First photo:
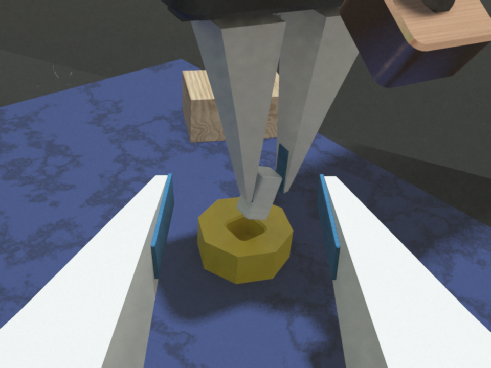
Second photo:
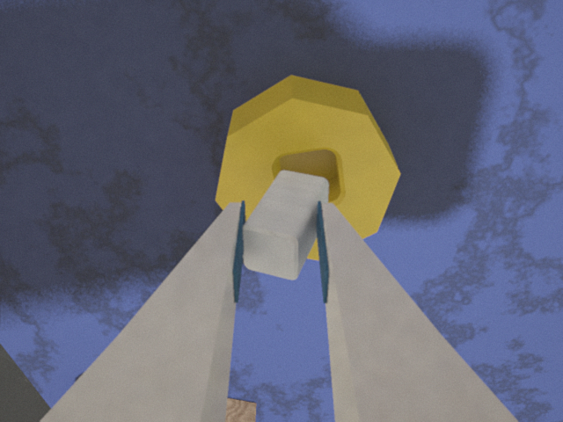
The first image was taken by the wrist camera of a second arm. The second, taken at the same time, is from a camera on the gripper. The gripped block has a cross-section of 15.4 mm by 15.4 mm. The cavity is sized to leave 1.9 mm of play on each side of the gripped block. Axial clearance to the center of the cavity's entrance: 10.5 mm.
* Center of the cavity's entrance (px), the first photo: (245, 226)
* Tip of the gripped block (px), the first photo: (250, 213)
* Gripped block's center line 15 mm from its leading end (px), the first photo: (259, 192)
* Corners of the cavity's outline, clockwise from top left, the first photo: (223, 223), (248, 213), (267, 229), (242, 241)
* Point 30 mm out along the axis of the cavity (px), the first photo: (249, 187)
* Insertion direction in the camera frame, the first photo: [-0.07, 0.81, 0.58]
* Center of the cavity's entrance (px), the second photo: (309, 181)
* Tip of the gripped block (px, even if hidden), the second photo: (303, 193)
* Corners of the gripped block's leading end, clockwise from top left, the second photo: (282, 170), (327, 178), (325, 216), (282, 207)
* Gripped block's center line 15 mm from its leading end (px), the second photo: (287, 223)
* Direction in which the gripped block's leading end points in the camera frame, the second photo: [0.35, -0.57, 0.75]
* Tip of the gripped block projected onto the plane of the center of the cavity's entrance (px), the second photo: (302, 177)
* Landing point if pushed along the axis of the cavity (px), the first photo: (249, 227)
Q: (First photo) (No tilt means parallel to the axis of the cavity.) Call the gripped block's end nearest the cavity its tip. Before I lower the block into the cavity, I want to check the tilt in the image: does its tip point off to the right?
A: No
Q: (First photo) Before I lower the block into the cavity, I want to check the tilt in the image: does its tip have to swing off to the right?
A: Yes
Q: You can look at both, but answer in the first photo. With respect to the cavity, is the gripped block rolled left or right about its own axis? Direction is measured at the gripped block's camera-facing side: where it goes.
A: Left
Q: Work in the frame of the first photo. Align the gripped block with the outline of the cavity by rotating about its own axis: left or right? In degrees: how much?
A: 10 degrees right
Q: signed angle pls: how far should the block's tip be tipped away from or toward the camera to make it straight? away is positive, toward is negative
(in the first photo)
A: +15°
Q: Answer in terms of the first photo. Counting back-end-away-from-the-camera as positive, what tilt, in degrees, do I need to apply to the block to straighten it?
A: -15 degrees
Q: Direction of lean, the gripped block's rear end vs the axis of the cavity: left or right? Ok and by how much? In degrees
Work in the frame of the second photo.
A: 21 degrees left
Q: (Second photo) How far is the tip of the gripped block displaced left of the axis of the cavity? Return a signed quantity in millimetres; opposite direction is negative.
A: +2.0
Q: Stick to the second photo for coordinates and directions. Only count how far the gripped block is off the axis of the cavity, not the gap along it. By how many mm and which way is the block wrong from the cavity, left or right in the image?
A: 2.0 mm left
